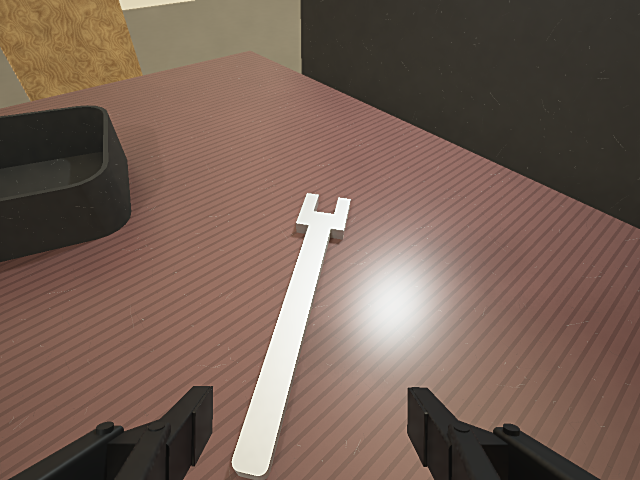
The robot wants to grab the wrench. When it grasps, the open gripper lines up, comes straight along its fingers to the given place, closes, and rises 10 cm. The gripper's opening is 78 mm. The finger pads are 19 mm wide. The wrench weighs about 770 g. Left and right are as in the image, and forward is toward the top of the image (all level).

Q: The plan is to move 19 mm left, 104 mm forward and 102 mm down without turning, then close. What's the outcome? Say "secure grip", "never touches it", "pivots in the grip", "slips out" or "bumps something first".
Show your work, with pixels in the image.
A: Open fingertips: (241, 321) and (337, 322)
Their height above the table: 12 mm
Way in: clear.
The fingers overlap it by 11 mm from their tips.
Width at the pads: 26 mm
Once gripped, the pads press on it about 15° from head-on.
Weight: about 770 g
Center of mass: (304, 284)
That's more twist than the pads can resist.
Answer: pivots in the grip
